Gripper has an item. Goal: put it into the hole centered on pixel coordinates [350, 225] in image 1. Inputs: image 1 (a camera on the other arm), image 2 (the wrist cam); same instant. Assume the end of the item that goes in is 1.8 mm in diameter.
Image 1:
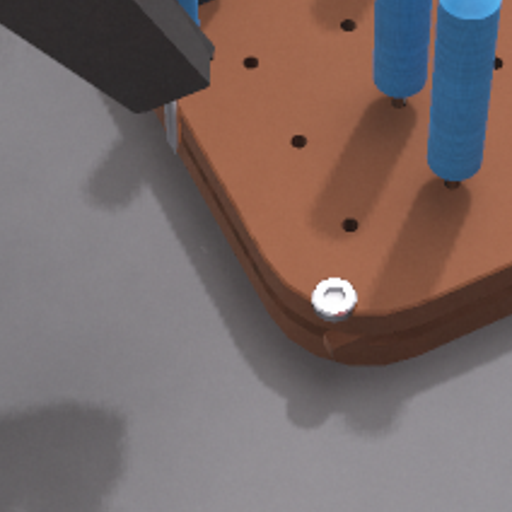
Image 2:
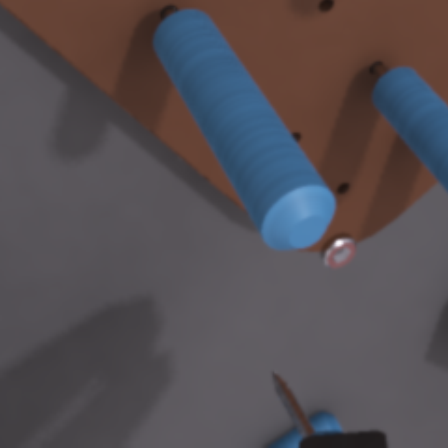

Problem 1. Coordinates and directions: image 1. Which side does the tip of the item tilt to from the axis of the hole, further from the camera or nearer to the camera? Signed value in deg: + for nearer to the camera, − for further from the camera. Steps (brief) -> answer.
If it were straight, the item would be seen about 37° from end-on
It's seen about 42° from end-on
Its tail end leans 42 - 37 = 5° further from the camera, so its tip points nearer to the camera
So: 5
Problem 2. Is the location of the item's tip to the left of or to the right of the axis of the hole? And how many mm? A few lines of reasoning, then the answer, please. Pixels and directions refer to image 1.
Tip at (175, 153), hole at (350, 225)
Gap along the axis ≈ 21.7 mm
Pushed straight in, it lands at (188, 246)
Its miss has a component of 162.5 px to the left
Scale that way ≈ 7.17 px/mm
Offset = 162.5 / 7.17 = 22.7 mm
So: 22.7 mm left
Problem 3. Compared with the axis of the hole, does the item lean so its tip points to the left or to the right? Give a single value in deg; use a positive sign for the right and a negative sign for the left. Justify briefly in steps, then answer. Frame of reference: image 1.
Tip at (175, 153)
10 mm back along its center line: (171, 98)
If it were straight, that would be at (168, 104)
The difference has a component of 2.8 px to the right
At about 8.18 px/mm, that's 2.8 / 8.18 = 0.3 mm
Its tail end leans asin(0.3 / 10) = 2° that way, so its tip points to the left
So: -2
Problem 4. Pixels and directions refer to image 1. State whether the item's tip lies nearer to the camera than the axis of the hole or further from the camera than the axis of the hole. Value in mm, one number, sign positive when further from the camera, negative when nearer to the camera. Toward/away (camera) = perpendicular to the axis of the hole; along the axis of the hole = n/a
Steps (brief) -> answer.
Image 1: tip at (175, 153), hole at (350, 225)
Image 2: tip at (272, 372), hole at (343, 188)
Let g be the gap along the axis, d the offset away from image 1's camera, and s the offset to the right in image 1
s ≈ -22.7 mm
In image 1 it looks 9.0 mm out along the axis: 0.56 g + 0.82 d + 0.07 s = 9.0
In image 2 it looks 14.0 mm out along the axis: 0.78 g - 0.61 d + 0.18 s = 14.0
Solving: g = 21.7 mm, d = -1.9 mm
So: -1.9
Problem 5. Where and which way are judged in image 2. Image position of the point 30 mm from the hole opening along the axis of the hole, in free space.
(443, 328)
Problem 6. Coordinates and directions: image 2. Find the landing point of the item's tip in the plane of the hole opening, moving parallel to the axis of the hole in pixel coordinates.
(216, 261)
